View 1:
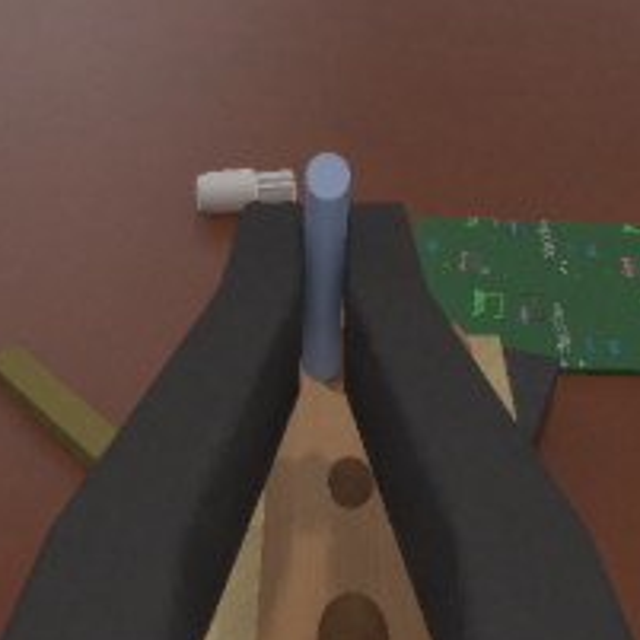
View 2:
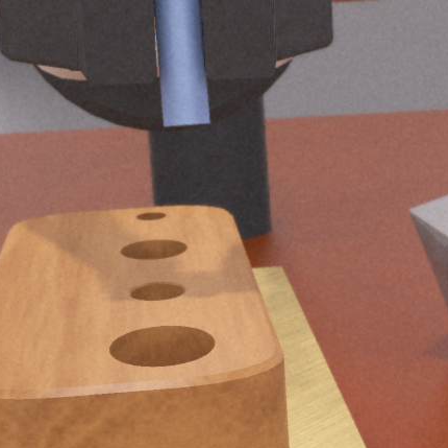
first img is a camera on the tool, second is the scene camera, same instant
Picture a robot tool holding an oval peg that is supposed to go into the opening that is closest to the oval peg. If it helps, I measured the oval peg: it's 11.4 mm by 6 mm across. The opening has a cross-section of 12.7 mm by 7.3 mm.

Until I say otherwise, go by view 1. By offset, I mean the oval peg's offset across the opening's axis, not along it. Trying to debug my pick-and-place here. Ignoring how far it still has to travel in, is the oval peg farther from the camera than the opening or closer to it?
Farther
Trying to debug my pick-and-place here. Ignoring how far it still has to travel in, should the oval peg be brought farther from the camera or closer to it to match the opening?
Closer
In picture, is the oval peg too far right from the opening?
No
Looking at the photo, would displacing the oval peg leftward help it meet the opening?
No
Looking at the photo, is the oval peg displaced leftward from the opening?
Yes
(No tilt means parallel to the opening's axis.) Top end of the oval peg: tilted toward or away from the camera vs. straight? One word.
toward
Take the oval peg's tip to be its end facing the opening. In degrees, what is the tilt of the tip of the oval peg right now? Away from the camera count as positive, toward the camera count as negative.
+7°
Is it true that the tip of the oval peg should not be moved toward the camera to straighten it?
No
